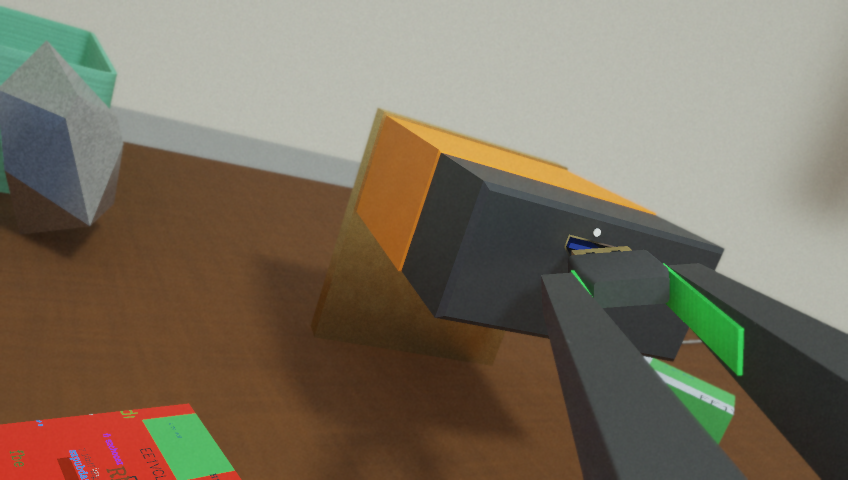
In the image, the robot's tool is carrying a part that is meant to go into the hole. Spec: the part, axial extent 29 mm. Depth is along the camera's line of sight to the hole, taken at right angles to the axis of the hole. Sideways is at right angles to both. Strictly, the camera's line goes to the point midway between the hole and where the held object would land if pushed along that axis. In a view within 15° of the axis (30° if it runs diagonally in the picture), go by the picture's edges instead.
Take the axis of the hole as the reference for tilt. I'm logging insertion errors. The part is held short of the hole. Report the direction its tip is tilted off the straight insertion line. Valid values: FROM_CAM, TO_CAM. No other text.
FROM_CAM

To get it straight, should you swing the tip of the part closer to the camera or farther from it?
closer

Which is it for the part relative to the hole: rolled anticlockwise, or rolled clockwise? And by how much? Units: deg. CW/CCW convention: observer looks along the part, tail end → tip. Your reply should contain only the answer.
23° anticlockwise

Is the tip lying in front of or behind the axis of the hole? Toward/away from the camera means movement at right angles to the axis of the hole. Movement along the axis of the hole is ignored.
Behind

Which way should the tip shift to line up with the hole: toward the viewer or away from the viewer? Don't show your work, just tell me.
Toward

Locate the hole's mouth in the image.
[589, 250]

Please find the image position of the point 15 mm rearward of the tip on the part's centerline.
[614, 273]

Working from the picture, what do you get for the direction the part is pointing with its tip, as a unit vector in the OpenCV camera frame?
[0.02, -0.23, 0.97]

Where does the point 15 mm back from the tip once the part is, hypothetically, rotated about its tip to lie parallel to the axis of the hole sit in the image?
[633, 279]

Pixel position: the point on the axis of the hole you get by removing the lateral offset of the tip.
[596, 255]

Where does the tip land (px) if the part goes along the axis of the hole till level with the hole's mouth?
[591, 251]
